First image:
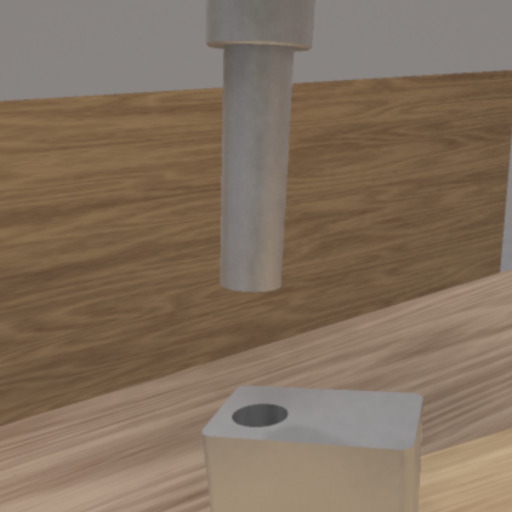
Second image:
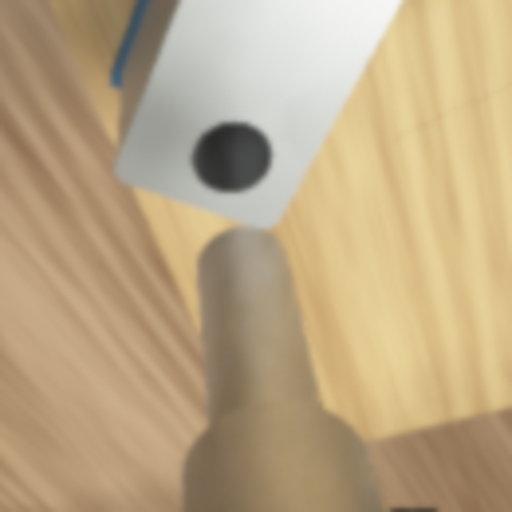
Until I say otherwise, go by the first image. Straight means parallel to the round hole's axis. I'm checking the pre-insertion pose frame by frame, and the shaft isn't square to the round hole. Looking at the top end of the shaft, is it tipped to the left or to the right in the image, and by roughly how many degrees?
To the right, about 6°
